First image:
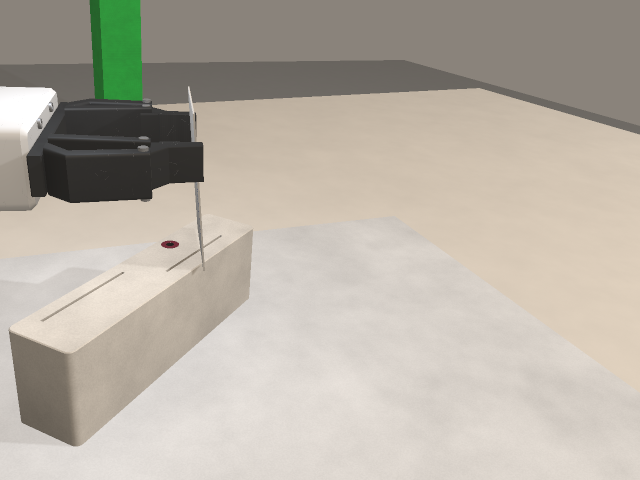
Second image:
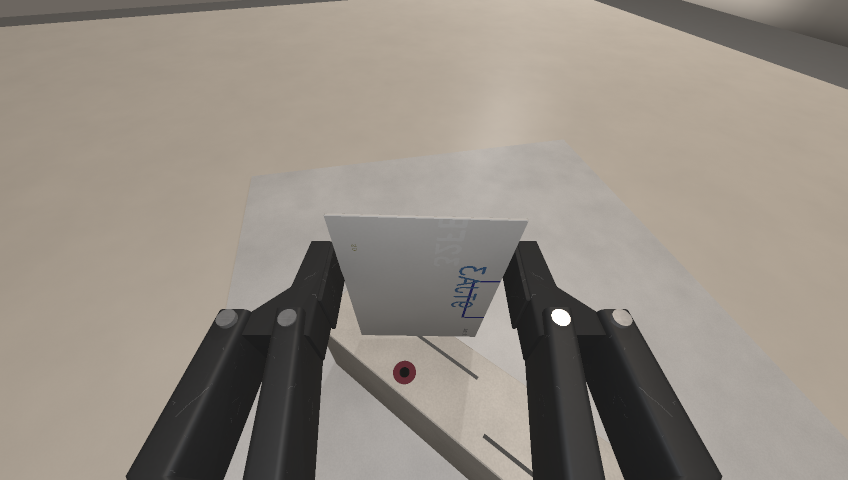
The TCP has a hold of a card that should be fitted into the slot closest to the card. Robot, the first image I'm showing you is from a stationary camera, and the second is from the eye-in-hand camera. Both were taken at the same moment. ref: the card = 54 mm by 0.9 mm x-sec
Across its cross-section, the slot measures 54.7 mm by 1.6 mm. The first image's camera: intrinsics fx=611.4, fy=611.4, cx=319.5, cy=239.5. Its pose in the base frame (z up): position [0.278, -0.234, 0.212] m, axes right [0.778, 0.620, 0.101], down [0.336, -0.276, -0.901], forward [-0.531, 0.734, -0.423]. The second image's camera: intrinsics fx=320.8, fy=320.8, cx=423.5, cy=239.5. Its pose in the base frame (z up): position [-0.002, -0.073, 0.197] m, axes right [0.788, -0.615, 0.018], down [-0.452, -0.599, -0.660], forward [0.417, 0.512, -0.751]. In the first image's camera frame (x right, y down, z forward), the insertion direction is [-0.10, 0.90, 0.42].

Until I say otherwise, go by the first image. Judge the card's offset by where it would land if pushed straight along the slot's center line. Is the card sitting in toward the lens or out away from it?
out
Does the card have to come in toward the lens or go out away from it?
in
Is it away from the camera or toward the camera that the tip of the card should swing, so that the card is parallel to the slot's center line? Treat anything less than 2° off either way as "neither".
neither
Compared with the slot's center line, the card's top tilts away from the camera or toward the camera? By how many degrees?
toward, 1°
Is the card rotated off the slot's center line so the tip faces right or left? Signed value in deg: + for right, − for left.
4
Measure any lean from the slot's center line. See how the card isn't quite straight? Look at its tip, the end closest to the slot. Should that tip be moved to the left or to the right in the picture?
Left
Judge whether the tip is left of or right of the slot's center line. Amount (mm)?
right, 2.9 mm
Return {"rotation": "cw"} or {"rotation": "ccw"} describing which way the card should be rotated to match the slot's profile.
{"rotation": "cw"}
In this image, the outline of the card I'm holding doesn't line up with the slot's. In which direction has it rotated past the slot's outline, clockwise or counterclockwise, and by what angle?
Counterclockwise, 37°.
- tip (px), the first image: (200, 247)
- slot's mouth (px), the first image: (195, 252)
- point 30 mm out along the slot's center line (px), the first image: (196, 203)
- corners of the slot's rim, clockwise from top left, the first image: (165, 270), (219, 235), (221, 236), (168, 271)
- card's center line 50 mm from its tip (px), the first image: (195, 165)
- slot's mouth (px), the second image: (427, 342)
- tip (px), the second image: (418, 335)
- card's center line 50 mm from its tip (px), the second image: (422, 283)
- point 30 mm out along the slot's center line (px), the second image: (429, 310)
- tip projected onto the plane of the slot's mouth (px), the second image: (418, 335)
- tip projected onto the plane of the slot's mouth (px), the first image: (200, 248)
